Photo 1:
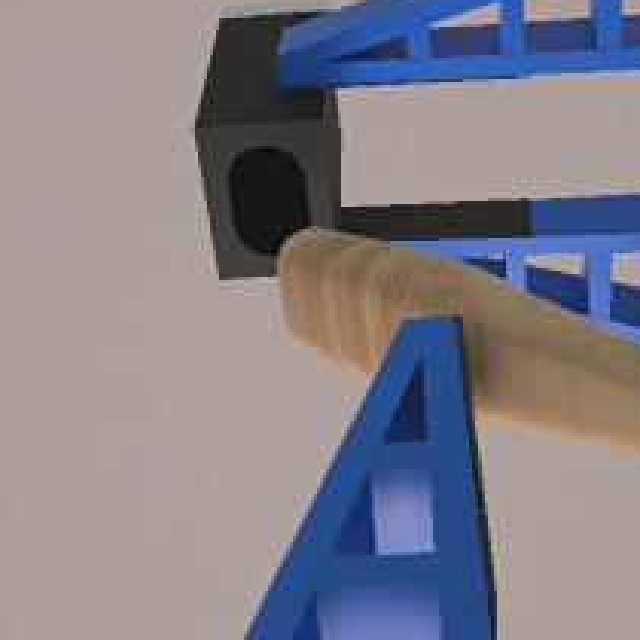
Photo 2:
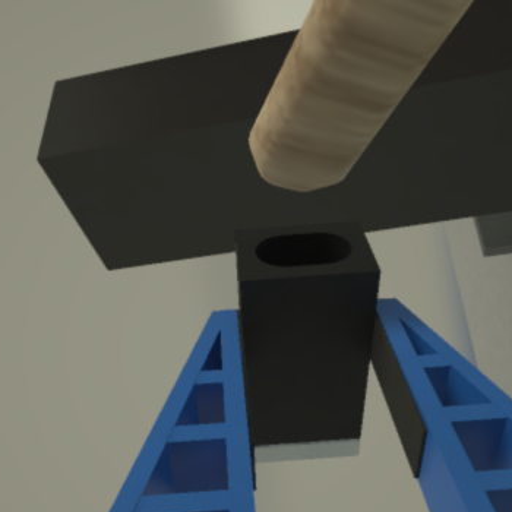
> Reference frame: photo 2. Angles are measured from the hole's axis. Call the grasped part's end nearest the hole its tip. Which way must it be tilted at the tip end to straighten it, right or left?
right
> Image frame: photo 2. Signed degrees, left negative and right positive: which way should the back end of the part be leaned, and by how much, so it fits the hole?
-23°
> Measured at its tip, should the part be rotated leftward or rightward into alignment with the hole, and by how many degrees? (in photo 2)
Rightward, 23°
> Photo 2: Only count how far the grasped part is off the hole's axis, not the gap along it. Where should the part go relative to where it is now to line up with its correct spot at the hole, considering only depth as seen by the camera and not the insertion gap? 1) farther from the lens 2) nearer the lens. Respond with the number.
1
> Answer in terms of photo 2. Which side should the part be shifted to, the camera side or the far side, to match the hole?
The far side, 4.8 mm.
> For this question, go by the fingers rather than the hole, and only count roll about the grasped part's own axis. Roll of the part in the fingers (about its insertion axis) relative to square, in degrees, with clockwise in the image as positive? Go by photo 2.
-5°
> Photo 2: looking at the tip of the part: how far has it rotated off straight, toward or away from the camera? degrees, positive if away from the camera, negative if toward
+23°
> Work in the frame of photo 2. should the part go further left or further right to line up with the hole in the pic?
further right
